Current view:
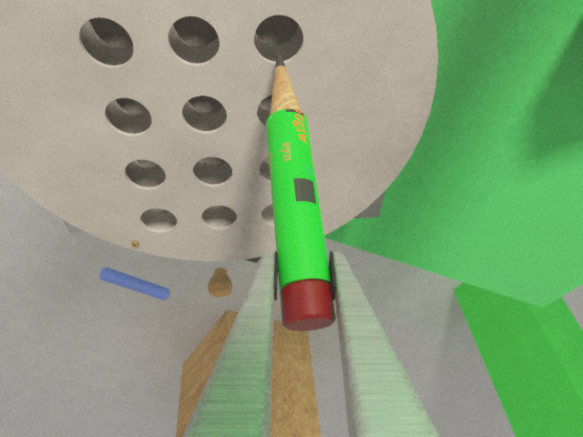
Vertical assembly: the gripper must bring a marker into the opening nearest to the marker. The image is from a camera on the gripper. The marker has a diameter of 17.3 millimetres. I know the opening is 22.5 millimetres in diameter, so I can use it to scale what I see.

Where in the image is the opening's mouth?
[278, 40]

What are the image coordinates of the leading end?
[279, 54]

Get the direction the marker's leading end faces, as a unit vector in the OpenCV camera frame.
[-0.09, -0.87, 0.48]

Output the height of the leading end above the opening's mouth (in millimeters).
2.2

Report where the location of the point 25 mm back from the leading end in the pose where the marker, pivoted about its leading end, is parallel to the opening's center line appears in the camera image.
[283, 81]

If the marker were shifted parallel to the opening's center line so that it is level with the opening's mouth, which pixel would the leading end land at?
[278, 52]

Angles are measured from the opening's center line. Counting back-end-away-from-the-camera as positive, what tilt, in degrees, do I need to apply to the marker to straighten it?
-15 degrees

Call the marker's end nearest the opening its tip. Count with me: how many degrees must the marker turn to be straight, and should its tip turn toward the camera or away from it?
15 degrees, away from the camera.

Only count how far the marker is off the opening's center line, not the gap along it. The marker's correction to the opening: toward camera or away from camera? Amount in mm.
Toward camera, 5.5 mm.

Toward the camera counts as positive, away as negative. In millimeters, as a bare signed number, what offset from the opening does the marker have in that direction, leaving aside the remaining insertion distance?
-5.5
